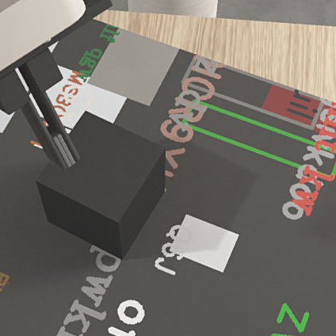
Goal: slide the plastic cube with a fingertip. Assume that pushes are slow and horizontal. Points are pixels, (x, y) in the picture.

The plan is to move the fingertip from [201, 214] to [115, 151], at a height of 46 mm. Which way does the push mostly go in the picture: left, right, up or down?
left

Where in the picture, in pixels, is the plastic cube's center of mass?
[104, 186]

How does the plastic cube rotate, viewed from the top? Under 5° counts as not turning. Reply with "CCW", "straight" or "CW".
CCW
